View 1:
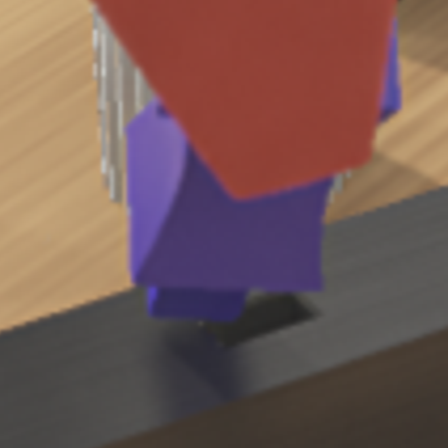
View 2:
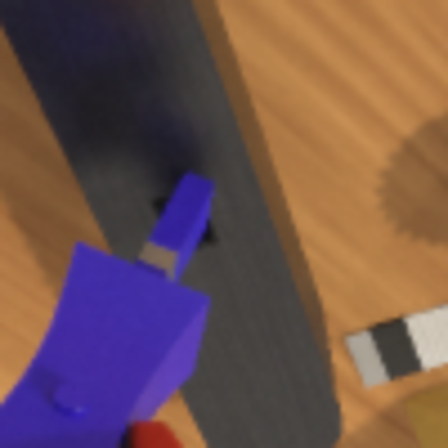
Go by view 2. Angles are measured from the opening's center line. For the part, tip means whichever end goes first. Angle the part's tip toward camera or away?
away
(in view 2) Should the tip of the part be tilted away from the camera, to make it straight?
Yes
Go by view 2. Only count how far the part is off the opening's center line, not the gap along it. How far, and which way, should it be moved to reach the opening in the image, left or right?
2 mm left
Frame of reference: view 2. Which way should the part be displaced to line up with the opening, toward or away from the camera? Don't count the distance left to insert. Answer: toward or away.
away
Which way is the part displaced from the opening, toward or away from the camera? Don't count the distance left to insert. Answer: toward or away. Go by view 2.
toward
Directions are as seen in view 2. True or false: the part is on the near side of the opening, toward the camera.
True
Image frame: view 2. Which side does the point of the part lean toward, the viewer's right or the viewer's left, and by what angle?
The viewer's right, 28°
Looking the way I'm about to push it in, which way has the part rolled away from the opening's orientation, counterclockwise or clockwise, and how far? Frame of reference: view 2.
Clockwise, 23°.
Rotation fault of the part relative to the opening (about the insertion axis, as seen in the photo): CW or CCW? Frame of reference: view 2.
CW
